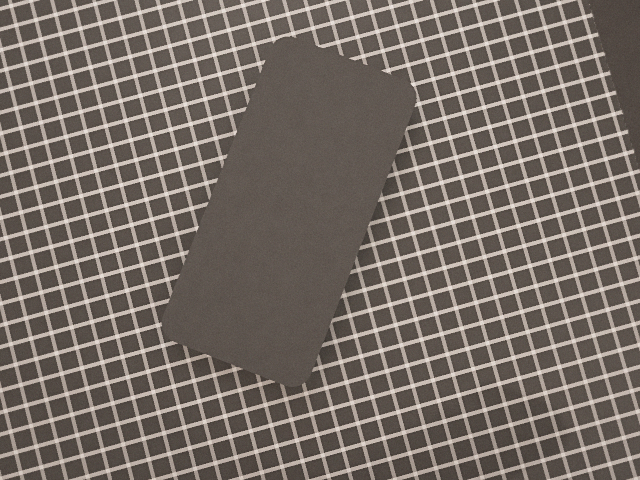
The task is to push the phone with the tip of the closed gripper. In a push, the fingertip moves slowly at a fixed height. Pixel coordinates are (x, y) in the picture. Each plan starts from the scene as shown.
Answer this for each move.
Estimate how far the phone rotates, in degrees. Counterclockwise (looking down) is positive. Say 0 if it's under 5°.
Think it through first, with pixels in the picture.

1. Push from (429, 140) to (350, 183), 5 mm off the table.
Center of mass: (291, 210)
Looking along the push, its line passes 3 mm left of the center of mass.
The fingertip meets that side 50° from head-on, so it slides along it, and the force ends up right of the center of mass.
That turns it counterclockwise.
Answer: 10

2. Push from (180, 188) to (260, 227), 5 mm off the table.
Center of mass: (291, 210)
Looking along the push, its line passes 14 mm right of the center of mass.
Pushing on the right turns it counterclockwise.
Answer: 16

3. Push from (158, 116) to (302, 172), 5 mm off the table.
Center of mass: (291, 210)
Looking along the push, its line passes 19 mm left of the center of mass.
Pushing on the left turns it clockwise.
Answer: -20

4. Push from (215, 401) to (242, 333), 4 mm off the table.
Center of mass: (291, 210)
The line of the push goes through the center of mass.
That leaves almost no lever to turn it.
Answer: 0

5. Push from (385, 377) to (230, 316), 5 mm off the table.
Center of mass: (291, 210)
Looking along the push, its line passes 57 mm left of the center of mass.
Pushing on the left turns it clockwise.
Answer: -26
